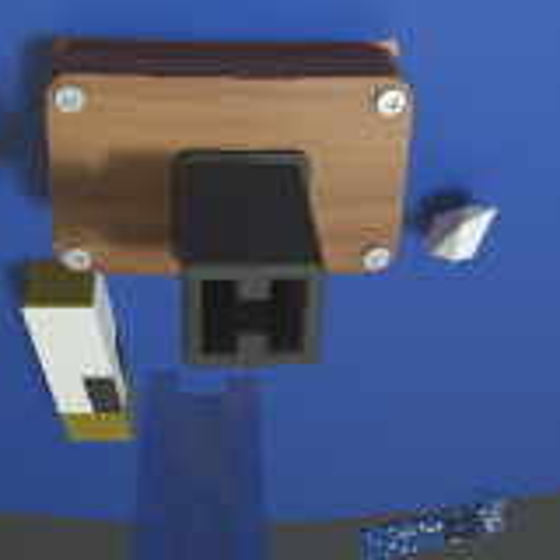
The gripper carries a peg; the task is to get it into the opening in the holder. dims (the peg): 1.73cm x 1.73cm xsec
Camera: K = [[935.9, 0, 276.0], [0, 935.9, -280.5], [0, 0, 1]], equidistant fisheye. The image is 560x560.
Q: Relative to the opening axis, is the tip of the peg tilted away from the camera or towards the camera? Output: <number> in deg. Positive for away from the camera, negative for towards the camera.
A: 0
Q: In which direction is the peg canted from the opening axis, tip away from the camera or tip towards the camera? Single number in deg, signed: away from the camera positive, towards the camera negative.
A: 0
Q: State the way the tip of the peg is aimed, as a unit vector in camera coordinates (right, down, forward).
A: [-0.05, -0.05, 1.00]
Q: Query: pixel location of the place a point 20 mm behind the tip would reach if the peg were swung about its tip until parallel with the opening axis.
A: (205,495)
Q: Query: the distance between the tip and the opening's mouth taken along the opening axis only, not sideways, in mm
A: 24.8
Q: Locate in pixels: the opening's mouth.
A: (252,319)
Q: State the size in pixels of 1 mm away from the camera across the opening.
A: 3.9
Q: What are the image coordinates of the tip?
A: (202,408)
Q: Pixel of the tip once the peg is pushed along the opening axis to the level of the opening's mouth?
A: (199,319)
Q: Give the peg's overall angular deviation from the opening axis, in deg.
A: 2
